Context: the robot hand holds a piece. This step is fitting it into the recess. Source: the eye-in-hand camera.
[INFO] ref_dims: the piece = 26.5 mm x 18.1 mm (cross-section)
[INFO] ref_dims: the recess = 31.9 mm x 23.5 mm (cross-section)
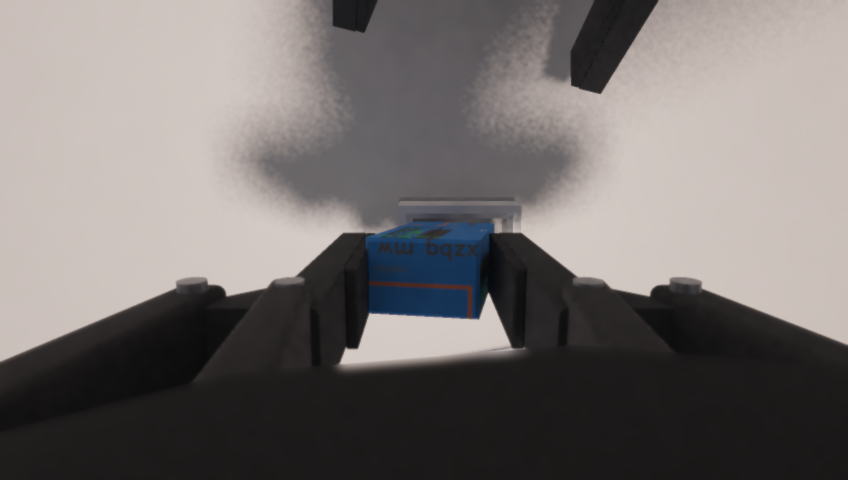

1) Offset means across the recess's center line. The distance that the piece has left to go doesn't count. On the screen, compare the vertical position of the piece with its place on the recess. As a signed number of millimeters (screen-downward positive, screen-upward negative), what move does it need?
+2.2 mm
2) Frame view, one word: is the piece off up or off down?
up
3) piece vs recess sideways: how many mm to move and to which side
2.0 mm, right
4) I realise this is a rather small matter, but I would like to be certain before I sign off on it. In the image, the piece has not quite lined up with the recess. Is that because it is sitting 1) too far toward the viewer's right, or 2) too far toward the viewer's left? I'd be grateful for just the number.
2
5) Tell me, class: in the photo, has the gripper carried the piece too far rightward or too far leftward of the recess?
It has carried it too far leftward.
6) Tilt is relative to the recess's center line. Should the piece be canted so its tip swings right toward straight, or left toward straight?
Left
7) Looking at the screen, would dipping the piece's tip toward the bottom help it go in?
No
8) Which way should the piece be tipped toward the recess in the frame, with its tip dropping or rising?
rising
